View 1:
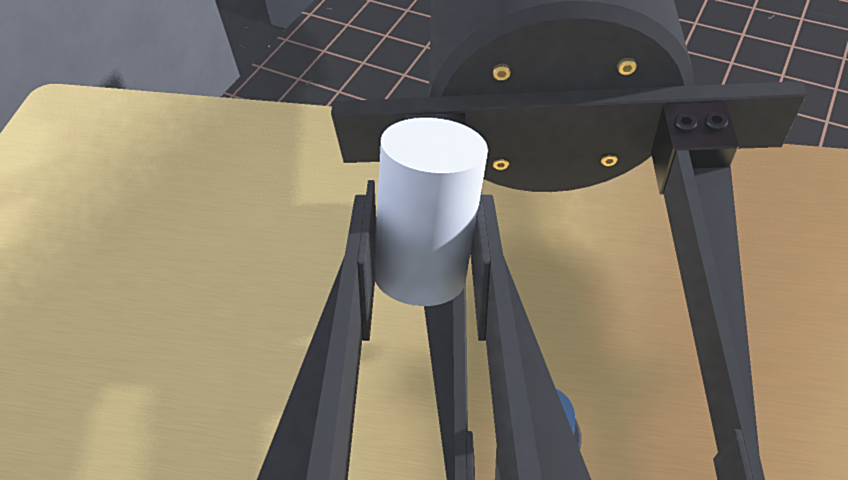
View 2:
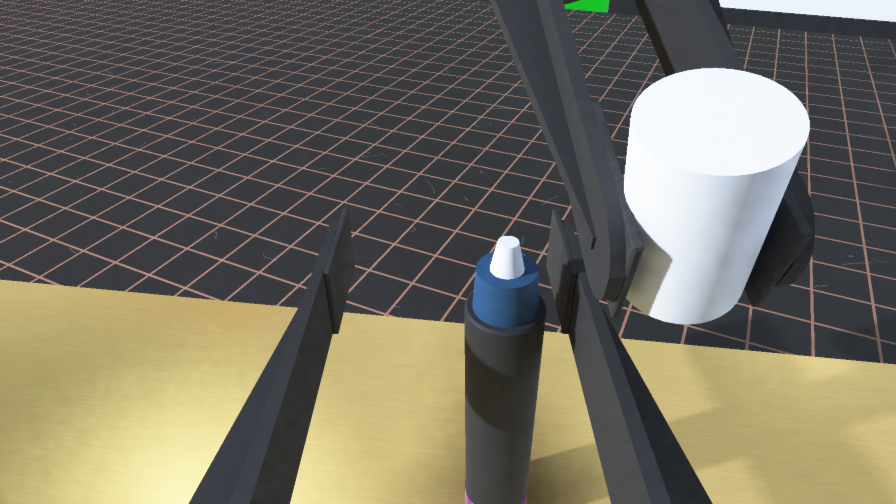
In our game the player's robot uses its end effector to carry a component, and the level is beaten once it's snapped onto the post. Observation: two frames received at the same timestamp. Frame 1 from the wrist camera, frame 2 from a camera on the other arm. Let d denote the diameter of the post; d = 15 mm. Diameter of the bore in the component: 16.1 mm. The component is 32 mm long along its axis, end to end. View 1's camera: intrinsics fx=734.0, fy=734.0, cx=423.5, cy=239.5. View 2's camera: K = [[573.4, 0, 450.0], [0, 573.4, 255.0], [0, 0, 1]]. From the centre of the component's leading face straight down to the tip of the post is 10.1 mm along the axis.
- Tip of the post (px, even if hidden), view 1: (544, 399)
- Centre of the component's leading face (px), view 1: (419, 275)
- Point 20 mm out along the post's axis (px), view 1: (552, 351)
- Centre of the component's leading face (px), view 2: (677, 273)
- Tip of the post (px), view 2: (508, 241)
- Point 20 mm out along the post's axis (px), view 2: (512, 154)
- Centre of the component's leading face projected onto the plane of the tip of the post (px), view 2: (664, 318)
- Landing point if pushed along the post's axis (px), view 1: (422, 300)
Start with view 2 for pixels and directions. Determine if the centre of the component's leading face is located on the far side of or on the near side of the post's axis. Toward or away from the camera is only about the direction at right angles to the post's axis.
Near side
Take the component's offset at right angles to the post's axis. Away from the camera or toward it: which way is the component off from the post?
toward
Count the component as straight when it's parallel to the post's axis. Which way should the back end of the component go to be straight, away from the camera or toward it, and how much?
Away from the camera, 17 degrees.
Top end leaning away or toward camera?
toward
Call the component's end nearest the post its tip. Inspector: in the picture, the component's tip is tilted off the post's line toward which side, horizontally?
Right
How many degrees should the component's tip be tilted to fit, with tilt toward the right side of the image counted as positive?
-4°
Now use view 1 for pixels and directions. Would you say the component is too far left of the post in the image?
Yes
